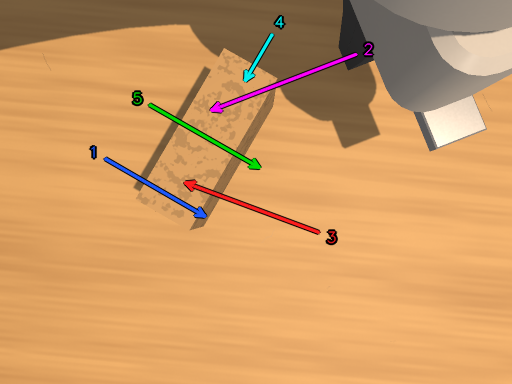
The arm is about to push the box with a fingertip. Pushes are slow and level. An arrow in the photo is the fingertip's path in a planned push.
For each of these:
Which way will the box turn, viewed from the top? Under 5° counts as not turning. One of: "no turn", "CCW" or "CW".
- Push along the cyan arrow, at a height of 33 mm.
no turn
